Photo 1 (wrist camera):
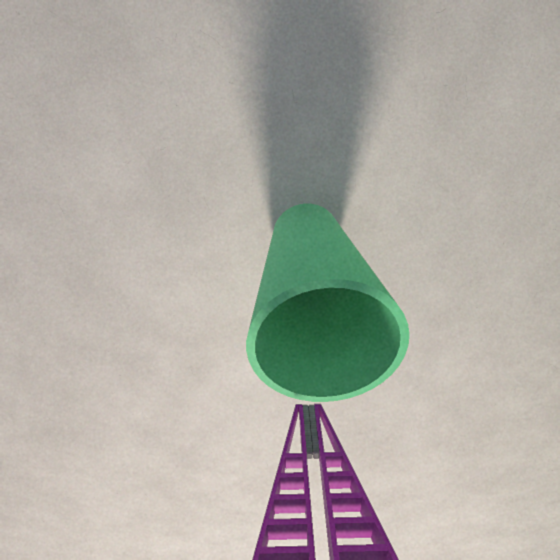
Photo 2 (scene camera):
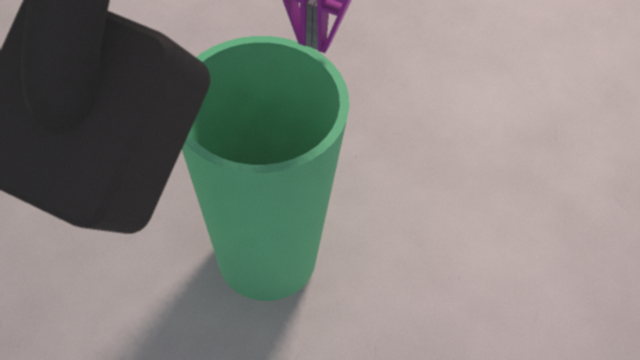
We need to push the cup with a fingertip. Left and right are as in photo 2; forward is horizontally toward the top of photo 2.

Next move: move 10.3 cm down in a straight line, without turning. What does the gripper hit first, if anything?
The cup
